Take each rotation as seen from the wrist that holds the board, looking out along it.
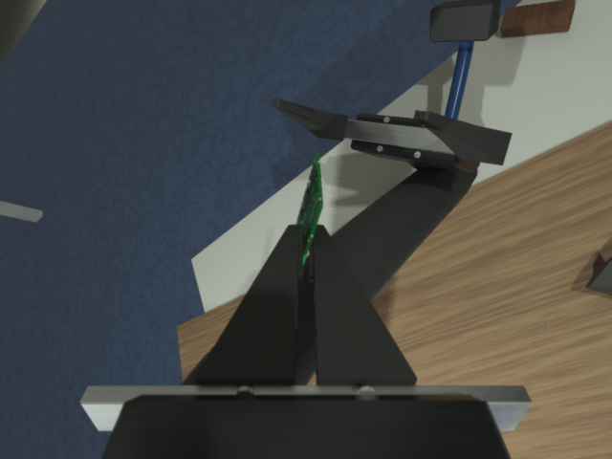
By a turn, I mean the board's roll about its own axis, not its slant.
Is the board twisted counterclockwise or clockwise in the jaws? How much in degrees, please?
Clockwise, 14°
